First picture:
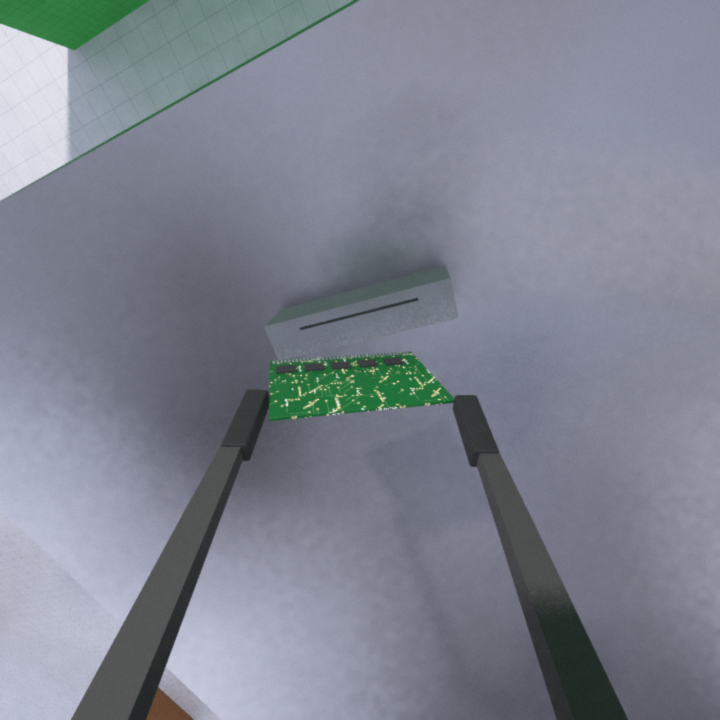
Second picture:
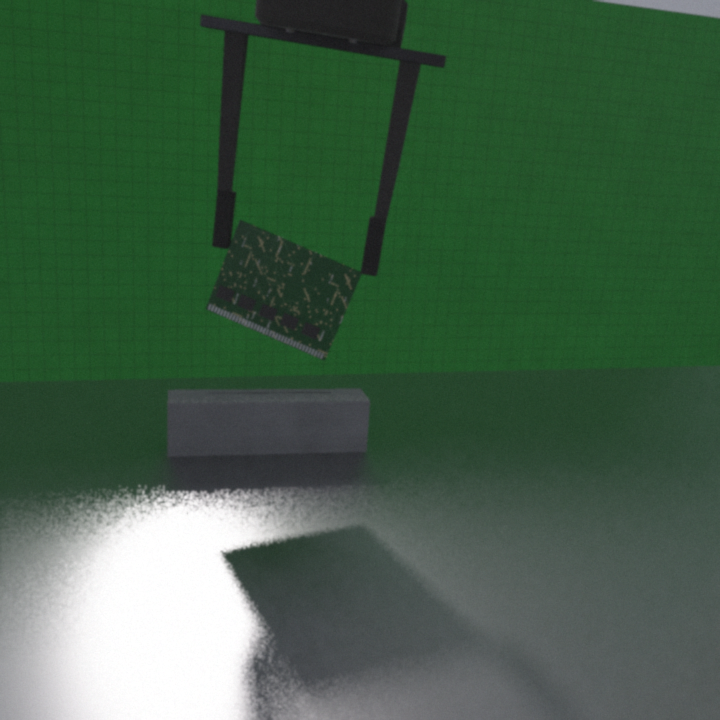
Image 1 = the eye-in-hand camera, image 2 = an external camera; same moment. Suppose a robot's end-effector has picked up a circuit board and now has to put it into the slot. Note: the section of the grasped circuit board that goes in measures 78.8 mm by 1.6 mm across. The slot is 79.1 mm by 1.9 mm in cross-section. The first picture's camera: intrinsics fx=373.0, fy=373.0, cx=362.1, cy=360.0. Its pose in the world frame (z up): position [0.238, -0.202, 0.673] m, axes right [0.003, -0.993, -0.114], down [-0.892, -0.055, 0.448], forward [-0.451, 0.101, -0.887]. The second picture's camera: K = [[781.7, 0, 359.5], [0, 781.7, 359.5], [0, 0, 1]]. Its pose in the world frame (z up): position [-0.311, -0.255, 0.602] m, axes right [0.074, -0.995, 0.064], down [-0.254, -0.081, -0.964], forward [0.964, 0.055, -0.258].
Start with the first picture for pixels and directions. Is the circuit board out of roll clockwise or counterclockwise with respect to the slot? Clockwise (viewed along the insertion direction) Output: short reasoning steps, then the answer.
Across its leading end, its midline runs from [273, 361] to [407, 352]
Matched to the slot, that would run from [278, 381] to [406, 333]
So it's rolled about 18° clockwise
Final answer: clockwise

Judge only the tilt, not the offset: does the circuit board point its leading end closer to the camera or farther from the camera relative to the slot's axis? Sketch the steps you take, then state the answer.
Leading end at [343, 357]
50 mm back along its center line: [362, 400]
If it were straight, that would be at [324, 407]
The difference has a component of 16.0 px closer to the camera
At about 1.92 px/mm, that's 16.0 / 1.92 = 8.3 mm
Its tail end leans asin(8.3 / 50) = 10° that way, so its leading end points farther from the camera
Final answer: farther

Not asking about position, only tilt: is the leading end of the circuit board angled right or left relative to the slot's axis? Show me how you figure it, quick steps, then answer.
Leading end at [343, 357]
50 mm back along its center line: [362, 400]
If it were straight, that would be at [324, 407]
The difference has a component of 33.3 px right
At about 2.31 px/mm, that's 33.3 / 2.31 = 14.4 mm
Its tail end leans asin(14.4 / 50) = 17° that way, so its leading end points left
Final answer: left

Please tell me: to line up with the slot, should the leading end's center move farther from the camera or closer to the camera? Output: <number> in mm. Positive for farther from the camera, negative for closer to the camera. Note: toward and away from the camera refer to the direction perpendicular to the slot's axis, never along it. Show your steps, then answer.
The first picture: leading end at [343, 357], slot at [356, 314]
The second picture: leading end at [265, 334], slot at [270, 392]
Let g be the gap along the axis, d the offset away from the first picture's camera, and s the offset to the right in the first picture
s ≈ 1.2 mm
In the first picture it looks 24.5 mm out along the axis: 0.36 g + 0.93 d - 0.01 s = 24.5
In the second picture it looks 35.0 mm out along the axis: 0.95 g - 0.27 d - 0.15 s = 35.0
Solving: g = 40.1 mm, d = 10.8 mm
Final answer: -10.8
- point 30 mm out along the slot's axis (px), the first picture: [350, 332]
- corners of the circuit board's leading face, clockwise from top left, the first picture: [273, 360], [408, 351], [407, 354], [273, 363]
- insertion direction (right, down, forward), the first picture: [0.11, -0.45, 0.89]
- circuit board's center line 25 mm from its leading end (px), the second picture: [280, 297]
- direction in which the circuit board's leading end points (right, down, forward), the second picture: [-0.39, 0.90, 0.20]
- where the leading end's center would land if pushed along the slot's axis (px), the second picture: [263, 397]
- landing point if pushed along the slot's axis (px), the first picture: [353, 330]

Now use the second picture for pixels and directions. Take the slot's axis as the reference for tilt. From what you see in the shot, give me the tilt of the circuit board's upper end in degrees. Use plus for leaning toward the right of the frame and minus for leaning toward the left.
19°
